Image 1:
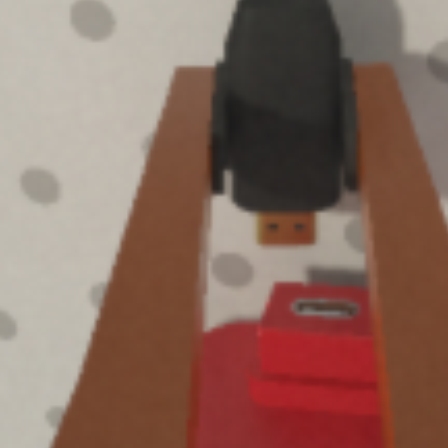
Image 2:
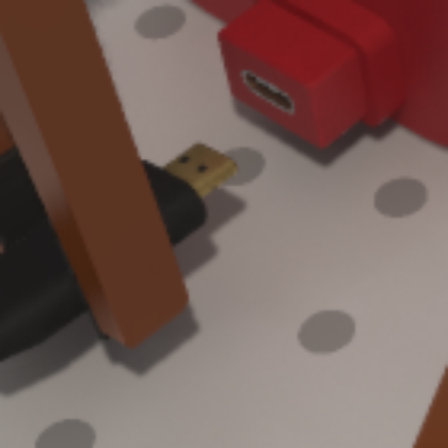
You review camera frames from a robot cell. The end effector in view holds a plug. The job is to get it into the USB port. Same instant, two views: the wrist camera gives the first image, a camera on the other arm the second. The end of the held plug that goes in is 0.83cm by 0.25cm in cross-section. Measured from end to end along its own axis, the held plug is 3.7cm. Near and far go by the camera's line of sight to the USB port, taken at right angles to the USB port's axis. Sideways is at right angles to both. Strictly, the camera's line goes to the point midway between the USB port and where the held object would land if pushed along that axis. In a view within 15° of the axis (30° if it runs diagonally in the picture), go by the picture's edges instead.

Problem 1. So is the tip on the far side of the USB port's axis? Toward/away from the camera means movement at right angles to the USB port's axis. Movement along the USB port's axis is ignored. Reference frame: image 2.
no
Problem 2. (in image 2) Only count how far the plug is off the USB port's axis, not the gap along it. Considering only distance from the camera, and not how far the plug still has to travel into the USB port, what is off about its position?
It is too close to the camera
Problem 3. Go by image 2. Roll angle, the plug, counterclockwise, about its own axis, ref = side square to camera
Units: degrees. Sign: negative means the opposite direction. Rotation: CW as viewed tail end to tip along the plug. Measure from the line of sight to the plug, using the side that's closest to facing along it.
-35
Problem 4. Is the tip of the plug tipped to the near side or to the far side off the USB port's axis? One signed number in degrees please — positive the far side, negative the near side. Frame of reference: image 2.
-2
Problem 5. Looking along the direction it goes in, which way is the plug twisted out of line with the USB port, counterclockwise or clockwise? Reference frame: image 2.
It's twisted 13° counterclockwise out of line.
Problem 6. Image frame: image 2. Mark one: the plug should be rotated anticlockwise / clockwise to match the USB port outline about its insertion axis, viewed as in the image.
clockwise
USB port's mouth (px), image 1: (325, 308)
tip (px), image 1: (286, 241)
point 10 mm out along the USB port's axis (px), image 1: (321, 251)
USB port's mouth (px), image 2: (268, 91)
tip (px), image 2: (218, 156)
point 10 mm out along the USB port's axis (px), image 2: (208, 138)
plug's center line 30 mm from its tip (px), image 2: (11, 304)
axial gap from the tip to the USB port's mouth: 12.2 mm
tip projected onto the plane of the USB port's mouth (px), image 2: (291, 99)
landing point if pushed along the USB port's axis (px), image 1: (292, 311)
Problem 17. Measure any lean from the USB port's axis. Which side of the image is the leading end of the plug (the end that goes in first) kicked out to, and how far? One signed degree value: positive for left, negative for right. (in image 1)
3°
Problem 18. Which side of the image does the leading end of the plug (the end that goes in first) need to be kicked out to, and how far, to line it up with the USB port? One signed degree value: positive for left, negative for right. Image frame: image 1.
-3°
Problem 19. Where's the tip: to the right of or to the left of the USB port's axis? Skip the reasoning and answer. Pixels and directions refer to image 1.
left
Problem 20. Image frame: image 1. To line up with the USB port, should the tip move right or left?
right
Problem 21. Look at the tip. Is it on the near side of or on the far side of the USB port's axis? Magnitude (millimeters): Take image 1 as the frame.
near side, 0.1 mm
